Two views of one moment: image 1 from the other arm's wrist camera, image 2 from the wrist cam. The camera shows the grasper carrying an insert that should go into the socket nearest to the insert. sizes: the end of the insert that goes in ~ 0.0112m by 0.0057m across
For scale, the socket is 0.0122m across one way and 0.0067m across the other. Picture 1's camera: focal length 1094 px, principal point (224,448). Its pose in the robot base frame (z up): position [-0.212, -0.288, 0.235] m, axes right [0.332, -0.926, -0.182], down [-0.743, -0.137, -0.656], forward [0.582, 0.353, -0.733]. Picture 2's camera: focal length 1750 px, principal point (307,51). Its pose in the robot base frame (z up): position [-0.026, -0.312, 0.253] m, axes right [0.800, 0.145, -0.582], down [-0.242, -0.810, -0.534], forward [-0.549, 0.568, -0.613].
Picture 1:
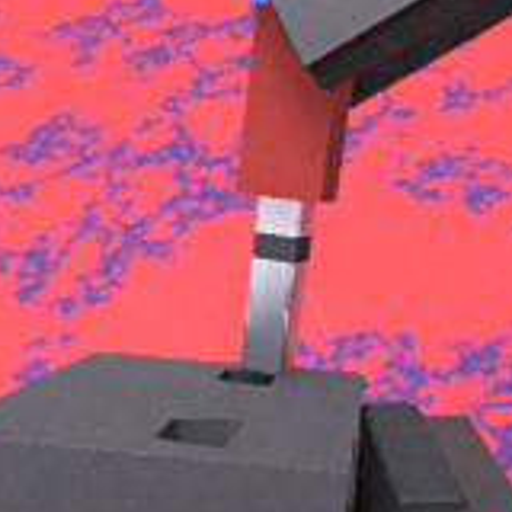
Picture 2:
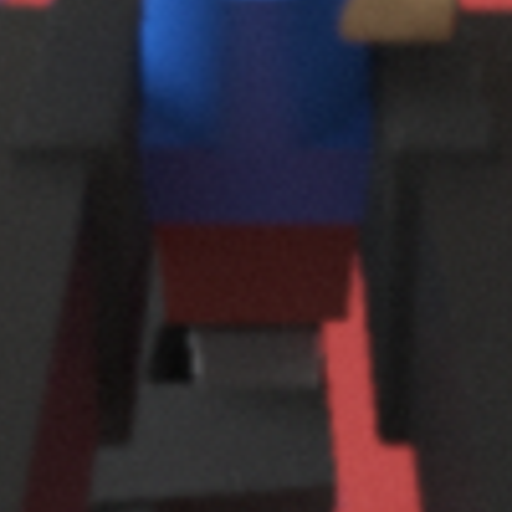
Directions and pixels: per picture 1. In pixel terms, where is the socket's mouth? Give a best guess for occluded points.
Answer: (247,376)
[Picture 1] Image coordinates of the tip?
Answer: (266,366)
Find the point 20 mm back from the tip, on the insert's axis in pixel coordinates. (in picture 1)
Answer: (287,200)
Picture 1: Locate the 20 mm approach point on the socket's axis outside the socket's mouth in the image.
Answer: (258,205)
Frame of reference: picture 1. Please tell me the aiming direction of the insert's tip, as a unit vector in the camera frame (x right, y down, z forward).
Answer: [-0.12, 0.96, 0.24]
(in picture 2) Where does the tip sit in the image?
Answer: (258,359)
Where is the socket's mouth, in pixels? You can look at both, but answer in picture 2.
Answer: (209,348)
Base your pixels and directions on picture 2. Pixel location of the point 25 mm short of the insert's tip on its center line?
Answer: (257,243)
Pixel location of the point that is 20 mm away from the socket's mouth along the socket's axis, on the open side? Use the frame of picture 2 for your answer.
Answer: (205,244)
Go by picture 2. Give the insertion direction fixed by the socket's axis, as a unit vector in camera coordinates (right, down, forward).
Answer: [-0.03, 0.57, 0.82]
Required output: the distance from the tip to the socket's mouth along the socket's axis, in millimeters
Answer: 1
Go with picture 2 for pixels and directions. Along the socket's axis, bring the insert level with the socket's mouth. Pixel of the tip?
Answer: (258,362)
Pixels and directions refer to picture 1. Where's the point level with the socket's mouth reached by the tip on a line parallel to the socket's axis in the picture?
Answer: (266,372)
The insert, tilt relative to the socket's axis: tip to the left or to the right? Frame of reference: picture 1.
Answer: Left
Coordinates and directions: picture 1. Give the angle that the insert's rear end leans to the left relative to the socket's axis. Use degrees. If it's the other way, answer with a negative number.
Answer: -3
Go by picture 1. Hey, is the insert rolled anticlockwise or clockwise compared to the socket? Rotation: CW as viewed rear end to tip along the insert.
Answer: Clockwise
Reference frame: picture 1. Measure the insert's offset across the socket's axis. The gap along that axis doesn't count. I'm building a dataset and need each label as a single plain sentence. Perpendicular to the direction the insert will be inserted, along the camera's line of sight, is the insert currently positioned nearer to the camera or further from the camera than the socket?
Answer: It is positioned further from the camera.
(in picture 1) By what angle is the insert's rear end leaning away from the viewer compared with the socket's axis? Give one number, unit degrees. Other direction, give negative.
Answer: -1
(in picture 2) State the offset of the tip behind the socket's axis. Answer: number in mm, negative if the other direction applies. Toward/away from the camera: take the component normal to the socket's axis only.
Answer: -2
